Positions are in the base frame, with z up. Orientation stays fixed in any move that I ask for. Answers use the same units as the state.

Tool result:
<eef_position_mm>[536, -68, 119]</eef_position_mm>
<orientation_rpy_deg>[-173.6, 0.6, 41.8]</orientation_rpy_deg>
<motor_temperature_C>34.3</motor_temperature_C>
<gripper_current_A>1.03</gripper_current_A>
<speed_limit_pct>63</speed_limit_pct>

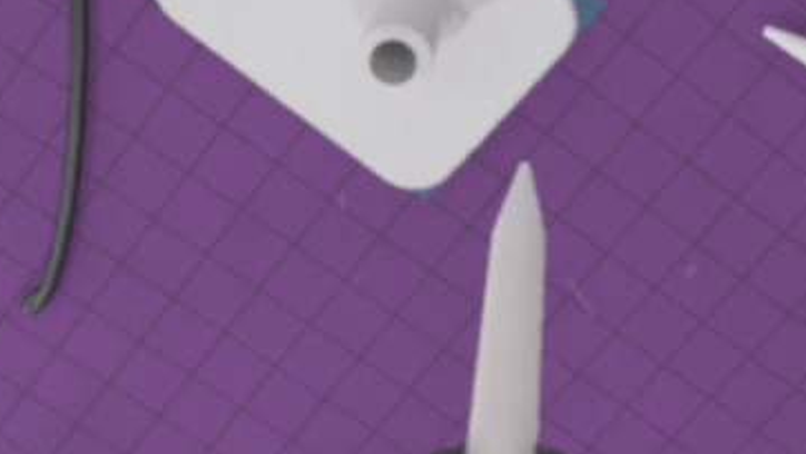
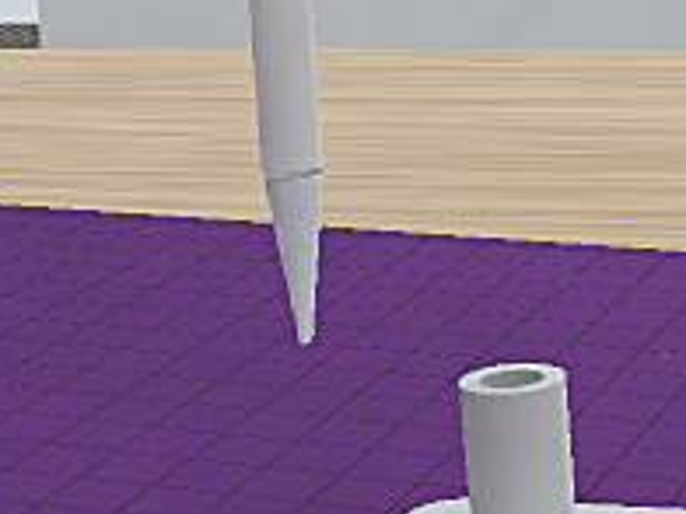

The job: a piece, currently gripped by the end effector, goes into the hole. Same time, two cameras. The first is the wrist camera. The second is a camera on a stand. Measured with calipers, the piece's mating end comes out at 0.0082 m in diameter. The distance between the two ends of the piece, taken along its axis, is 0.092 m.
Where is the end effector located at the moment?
[536, -68, 119]

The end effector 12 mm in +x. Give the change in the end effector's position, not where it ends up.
[12, 0, 0]

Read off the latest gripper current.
1.03 A
